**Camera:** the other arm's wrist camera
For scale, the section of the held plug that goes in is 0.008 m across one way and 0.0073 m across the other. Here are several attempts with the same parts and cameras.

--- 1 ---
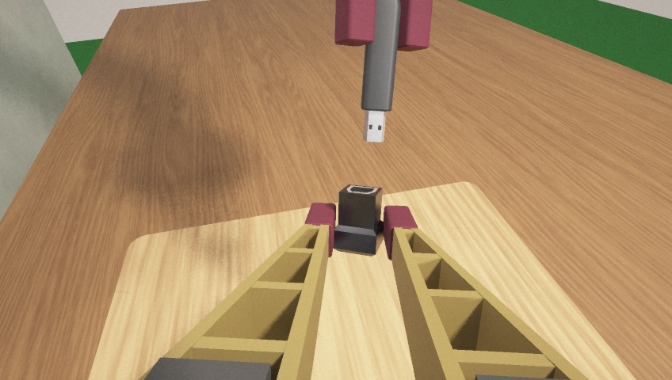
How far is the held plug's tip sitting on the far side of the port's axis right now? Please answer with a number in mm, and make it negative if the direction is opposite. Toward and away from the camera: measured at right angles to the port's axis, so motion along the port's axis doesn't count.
+8.5
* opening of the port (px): (361, 189)
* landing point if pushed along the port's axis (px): (370, 185)
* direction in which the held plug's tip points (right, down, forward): [-0.06, 0.97, 0.25]

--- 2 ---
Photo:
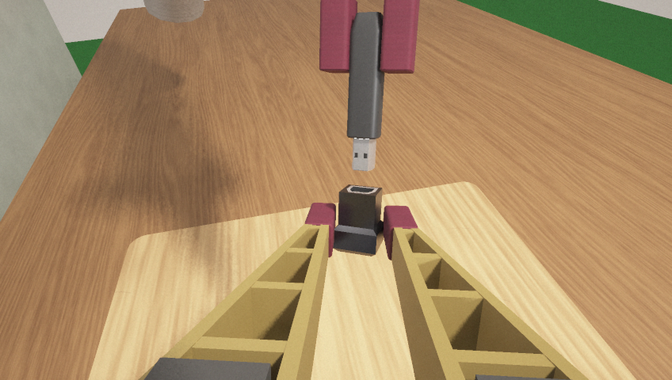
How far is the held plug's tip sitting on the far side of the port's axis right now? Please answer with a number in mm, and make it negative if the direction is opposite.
0.0
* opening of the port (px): (361, 189)
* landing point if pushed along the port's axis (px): (361, 189)
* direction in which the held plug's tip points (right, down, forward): [-0.03, 0.97, 0.24]

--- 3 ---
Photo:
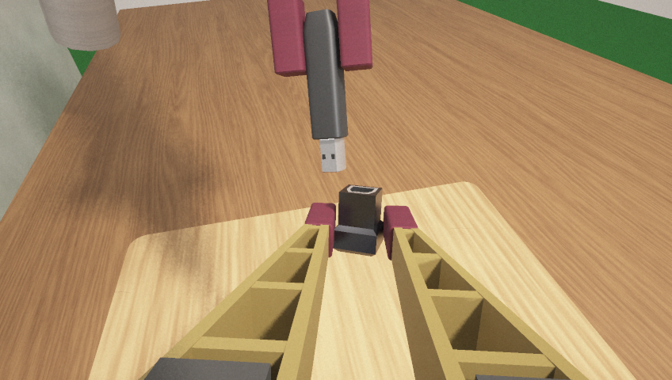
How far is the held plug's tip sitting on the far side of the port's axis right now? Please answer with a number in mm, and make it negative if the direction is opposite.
-4.3
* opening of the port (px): (361, 189)
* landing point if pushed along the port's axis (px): (332, 191)
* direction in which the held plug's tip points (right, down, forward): [0.08, 0.98, 0.21]

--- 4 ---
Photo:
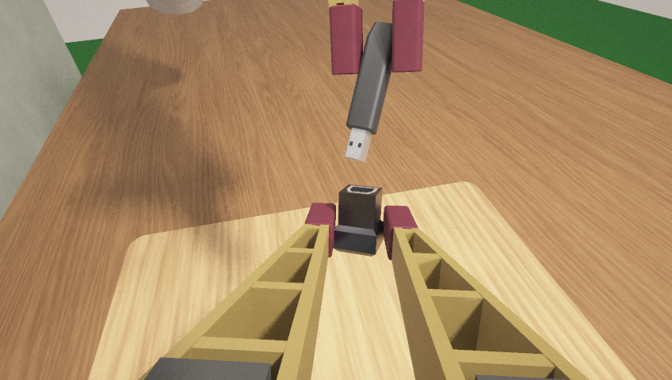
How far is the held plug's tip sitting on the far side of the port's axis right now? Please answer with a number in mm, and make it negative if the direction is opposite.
+8.2
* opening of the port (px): (361, 189)
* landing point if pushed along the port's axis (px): (352, 184)
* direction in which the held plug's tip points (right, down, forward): [-0.23, 0.97, 0.03]

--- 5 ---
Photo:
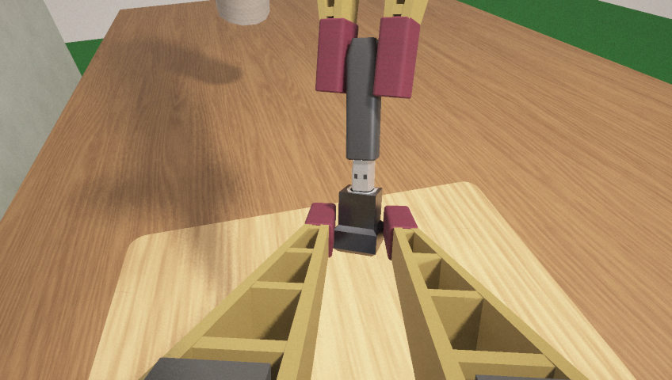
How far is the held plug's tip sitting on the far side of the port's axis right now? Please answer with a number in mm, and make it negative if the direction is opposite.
-0.1
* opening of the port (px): (361, 189)
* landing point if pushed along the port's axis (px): (362, 189)
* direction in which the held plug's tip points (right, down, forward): [0.00, 0.97, 0.24]
